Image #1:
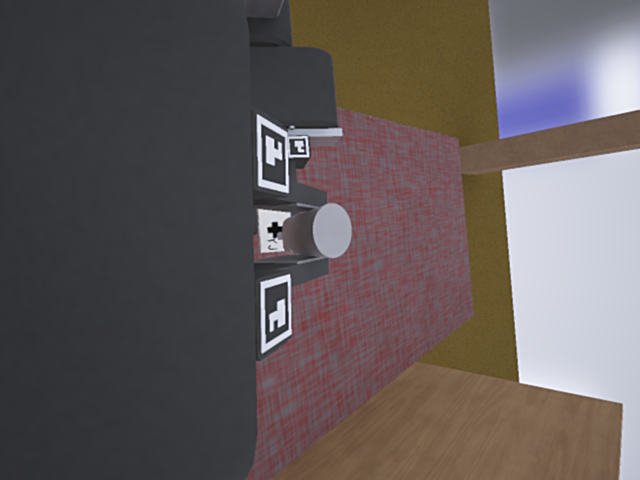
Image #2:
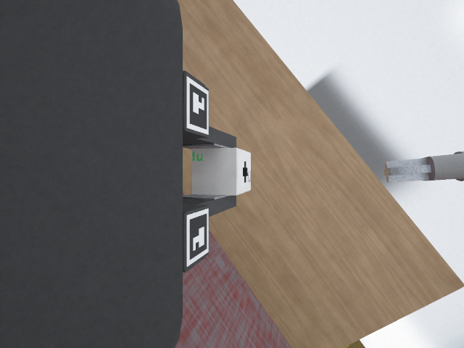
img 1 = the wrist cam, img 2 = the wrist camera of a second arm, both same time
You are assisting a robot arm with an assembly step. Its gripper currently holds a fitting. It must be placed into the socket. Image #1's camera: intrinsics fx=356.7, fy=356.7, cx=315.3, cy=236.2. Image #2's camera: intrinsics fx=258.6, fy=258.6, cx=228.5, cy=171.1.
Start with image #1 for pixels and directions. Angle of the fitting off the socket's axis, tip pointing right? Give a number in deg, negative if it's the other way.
-5

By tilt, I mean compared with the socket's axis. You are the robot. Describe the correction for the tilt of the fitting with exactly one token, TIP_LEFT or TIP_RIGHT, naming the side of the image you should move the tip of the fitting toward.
TIP_RIGHT

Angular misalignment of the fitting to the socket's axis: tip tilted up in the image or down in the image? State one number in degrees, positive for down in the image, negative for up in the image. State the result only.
+2

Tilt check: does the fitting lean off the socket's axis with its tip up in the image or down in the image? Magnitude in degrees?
2° down

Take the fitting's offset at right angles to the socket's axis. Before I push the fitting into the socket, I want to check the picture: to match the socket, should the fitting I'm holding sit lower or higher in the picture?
higher

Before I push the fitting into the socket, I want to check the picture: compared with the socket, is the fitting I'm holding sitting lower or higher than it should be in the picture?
lower
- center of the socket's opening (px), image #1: (275, 229)
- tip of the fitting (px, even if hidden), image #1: (286, 236)
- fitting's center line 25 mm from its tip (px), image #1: (298, 235)
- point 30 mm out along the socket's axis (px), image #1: (279, 229)
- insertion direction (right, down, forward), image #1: [-0.20, -0.01, 0.98]
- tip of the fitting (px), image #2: (386, 172)
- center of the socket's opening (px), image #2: (245, 171)
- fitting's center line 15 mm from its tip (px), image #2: (423, 169)
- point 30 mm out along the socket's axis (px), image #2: (304, 171)
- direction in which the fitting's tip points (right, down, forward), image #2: [-0.95, 0.09, 0.30]
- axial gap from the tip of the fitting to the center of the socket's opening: 67.5 mm
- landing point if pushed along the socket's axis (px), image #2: (247, 172)
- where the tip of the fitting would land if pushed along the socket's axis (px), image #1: (275, 236)

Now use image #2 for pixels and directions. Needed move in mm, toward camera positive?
4.4 mm

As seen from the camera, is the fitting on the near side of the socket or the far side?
far

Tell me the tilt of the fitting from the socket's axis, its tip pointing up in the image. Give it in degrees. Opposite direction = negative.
-5

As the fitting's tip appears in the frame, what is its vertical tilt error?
Tip tilted down
